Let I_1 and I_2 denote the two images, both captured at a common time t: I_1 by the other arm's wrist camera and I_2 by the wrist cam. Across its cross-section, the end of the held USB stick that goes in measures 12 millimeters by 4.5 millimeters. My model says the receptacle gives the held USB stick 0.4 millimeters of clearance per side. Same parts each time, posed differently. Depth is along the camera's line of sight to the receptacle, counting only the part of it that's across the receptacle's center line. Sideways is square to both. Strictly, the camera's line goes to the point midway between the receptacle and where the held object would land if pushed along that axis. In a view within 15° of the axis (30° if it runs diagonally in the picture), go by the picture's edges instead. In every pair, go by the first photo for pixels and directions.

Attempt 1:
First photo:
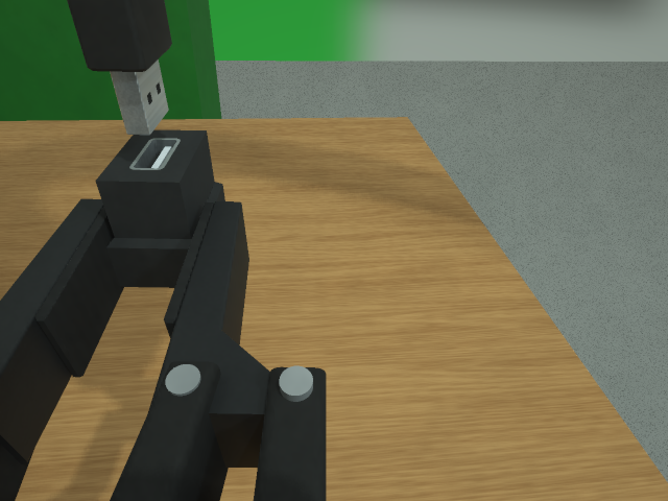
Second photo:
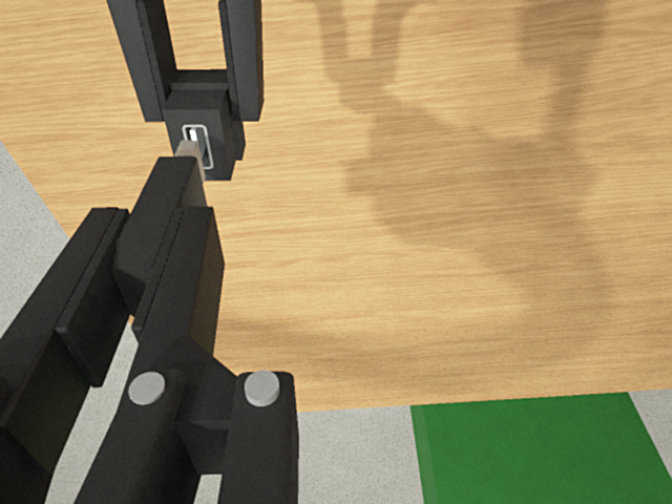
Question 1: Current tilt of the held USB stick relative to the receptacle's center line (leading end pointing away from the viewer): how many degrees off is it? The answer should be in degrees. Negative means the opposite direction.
0

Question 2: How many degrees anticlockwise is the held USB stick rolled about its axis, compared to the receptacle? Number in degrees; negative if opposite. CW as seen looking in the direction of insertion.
0

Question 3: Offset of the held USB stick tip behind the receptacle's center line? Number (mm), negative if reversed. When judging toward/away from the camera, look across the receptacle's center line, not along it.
0
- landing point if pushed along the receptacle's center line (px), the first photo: [156, 153]

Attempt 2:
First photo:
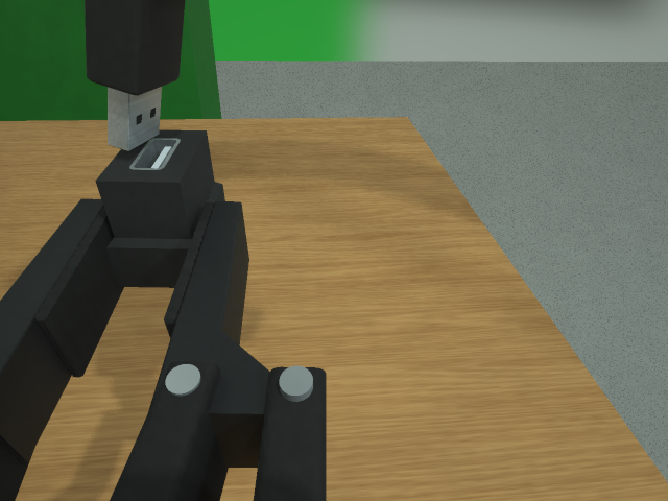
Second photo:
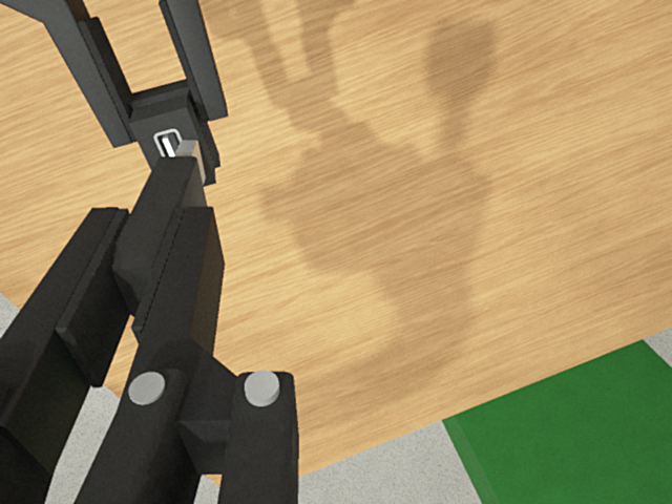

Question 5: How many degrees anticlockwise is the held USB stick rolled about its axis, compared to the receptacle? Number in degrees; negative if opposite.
-11

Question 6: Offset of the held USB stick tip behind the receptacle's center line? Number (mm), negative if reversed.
4
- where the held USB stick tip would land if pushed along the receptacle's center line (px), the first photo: [136, 148]
